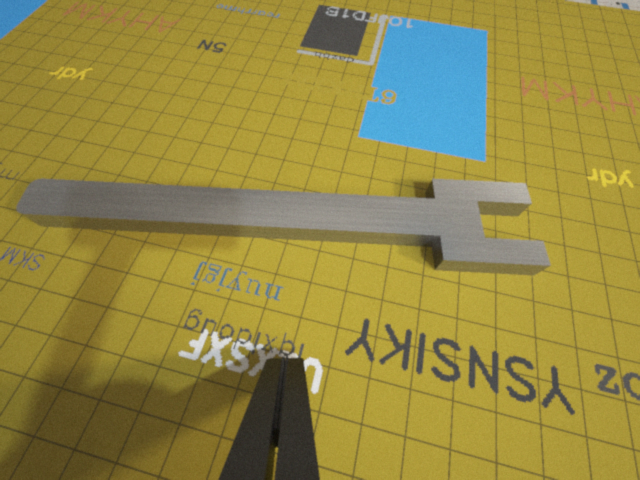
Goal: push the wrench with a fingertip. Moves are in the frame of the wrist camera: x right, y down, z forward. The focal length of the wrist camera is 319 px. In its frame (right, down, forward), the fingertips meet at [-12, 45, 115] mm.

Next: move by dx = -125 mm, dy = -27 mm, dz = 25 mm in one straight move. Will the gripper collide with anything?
Yes
